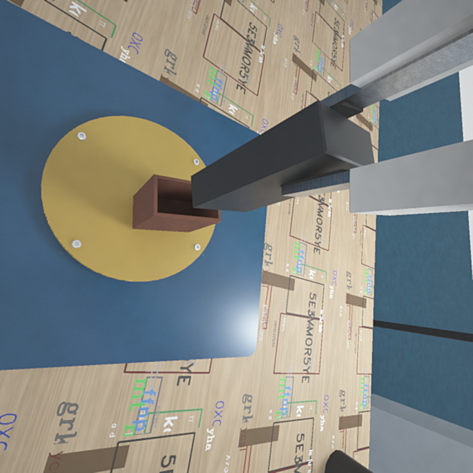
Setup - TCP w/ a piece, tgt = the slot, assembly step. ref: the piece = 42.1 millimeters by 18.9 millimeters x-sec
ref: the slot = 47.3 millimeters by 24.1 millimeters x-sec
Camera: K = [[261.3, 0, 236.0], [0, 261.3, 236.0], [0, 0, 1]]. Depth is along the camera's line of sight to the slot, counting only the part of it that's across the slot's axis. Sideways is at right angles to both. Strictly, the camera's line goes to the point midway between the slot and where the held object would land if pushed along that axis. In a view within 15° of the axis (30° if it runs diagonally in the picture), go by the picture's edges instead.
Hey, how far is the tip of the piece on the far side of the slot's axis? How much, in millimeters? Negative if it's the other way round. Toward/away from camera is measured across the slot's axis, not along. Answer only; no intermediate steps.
+3
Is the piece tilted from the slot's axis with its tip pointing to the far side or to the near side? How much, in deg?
6° to the near side
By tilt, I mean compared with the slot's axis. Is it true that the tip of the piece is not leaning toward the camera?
No
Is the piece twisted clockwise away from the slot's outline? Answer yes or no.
No
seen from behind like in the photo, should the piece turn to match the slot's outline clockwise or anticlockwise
clockwise
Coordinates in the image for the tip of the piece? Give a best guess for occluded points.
(219, 195)
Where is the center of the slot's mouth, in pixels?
(189, 199)
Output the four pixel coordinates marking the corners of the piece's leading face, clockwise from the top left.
(191, 177), (242, 186), (244, 211), (193, 206)
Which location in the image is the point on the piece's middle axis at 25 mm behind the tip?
(246, 184)
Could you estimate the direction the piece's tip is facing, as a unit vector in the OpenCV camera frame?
[-0.65, 0.14, 0.75]
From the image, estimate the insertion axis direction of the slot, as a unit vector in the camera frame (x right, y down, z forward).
[-0.56, 0.12, 0.82]
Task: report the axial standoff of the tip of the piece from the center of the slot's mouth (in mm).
33
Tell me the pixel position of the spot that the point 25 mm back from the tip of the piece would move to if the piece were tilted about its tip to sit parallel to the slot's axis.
(242, 184)
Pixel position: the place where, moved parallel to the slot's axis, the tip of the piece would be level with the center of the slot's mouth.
(197, 206)
